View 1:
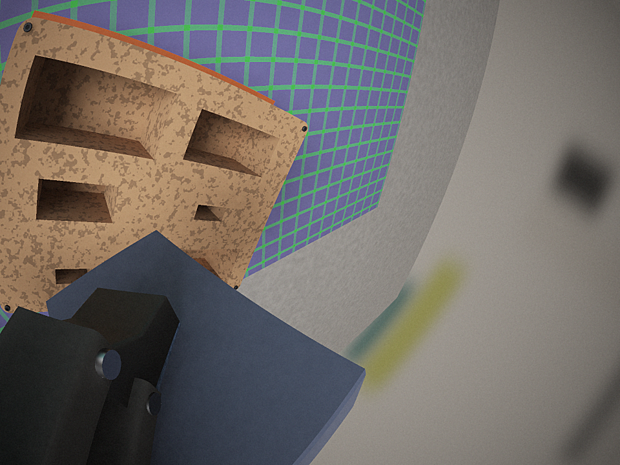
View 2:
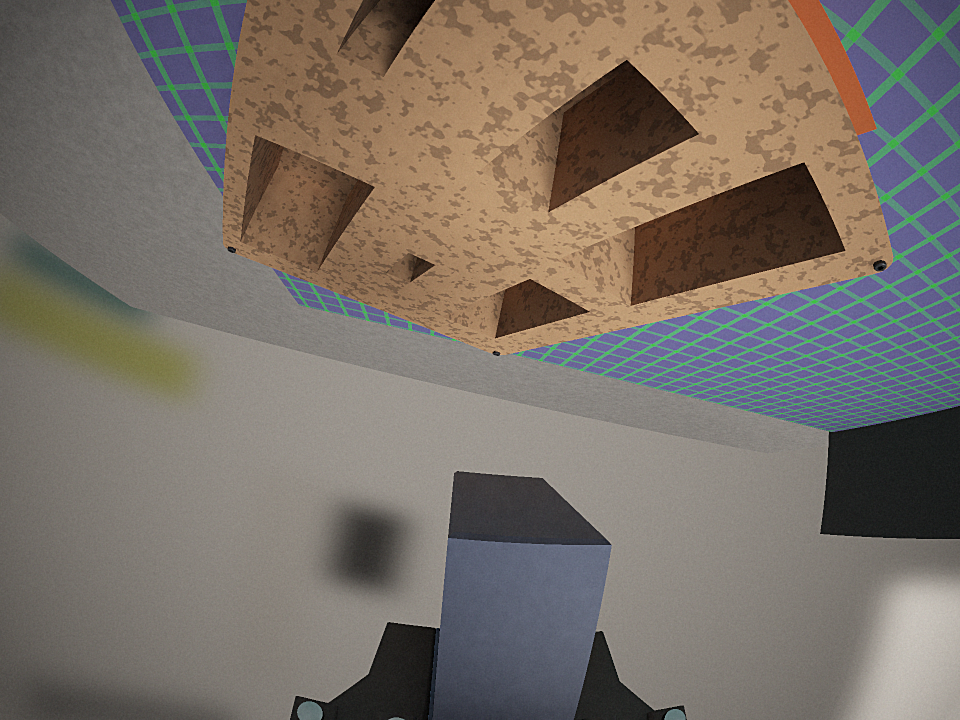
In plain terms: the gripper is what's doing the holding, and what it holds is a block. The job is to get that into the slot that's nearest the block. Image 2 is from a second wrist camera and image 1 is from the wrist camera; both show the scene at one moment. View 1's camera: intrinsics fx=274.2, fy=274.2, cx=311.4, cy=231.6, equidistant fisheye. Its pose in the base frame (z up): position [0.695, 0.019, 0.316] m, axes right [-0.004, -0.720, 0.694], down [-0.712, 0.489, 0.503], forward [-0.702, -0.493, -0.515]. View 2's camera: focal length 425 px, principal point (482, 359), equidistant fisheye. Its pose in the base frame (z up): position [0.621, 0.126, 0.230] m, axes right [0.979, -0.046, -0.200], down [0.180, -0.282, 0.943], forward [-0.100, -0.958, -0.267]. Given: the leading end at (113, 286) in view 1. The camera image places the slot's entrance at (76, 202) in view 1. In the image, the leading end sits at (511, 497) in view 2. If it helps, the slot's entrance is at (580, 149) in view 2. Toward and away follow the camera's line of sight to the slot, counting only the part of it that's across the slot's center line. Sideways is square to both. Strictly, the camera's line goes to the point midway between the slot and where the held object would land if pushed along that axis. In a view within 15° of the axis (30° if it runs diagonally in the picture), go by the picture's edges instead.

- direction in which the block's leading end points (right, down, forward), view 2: [0.10, -0.99, 0.09]
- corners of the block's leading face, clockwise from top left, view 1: (48, 300), (154, 231), (171, 273), (79, 339)
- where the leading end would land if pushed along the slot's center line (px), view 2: (566, 172)
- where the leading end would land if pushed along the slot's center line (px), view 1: (90, 198)
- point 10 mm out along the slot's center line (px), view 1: (77, 210)
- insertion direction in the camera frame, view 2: [0.20, -0.94, 0.27]
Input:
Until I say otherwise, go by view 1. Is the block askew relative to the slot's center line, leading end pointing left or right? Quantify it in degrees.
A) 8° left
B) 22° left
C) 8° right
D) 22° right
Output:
A
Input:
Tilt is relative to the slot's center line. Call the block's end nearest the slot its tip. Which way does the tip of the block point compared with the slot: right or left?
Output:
Left
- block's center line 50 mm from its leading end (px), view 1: (182, 377)
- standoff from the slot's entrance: 7.97 cm
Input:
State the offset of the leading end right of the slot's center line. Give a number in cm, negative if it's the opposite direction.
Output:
0.94
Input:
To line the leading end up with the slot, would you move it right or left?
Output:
left
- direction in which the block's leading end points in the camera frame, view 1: [-0.81, -0.34, 0.48]
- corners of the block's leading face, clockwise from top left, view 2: (457, 471), (542, 477), (606, 538), (453, 531)
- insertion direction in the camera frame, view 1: [-0.69, -0.50, 0.51]
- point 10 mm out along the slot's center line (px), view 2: (577, 179)
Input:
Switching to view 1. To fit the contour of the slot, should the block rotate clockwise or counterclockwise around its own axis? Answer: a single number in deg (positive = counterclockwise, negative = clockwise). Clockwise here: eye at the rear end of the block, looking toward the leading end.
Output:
-29
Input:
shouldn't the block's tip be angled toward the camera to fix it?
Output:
yes
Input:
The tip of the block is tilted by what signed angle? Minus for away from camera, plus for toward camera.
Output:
-9°
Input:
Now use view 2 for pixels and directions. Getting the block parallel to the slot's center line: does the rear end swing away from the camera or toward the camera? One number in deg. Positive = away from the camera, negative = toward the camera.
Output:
-11
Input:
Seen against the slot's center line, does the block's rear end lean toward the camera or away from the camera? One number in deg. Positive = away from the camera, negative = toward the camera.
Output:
11
